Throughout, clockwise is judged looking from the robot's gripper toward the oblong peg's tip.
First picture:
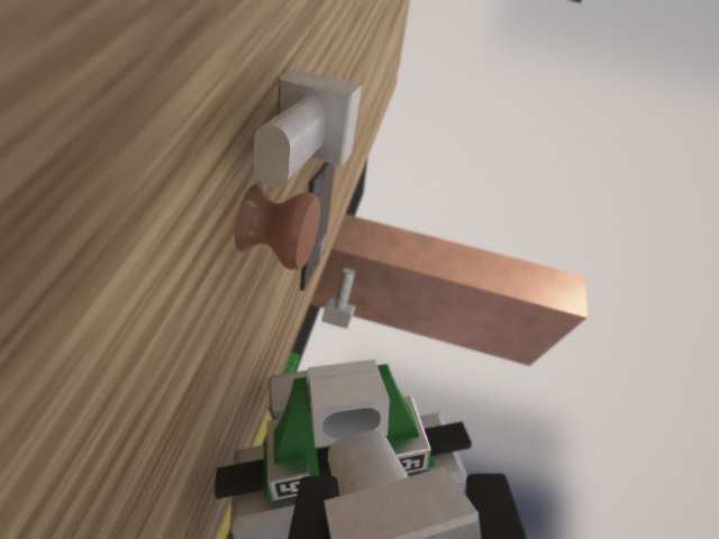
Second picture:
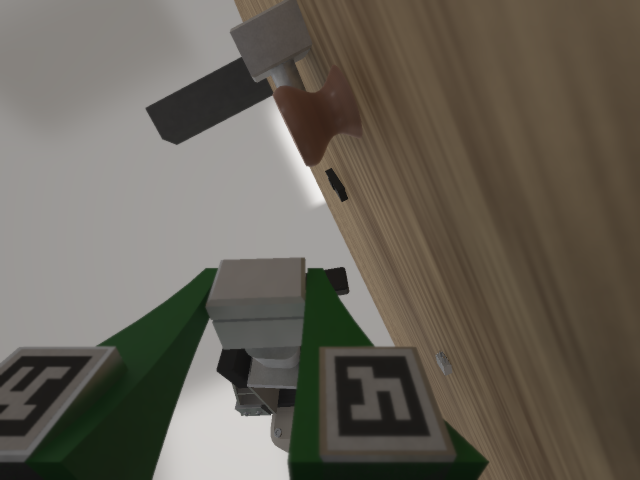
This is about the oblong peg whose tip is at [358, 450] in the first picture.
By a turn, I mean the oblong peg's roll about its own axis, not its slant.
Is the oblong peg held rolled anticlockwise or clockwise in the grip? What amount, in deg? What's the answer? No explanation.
5° anticlockwise
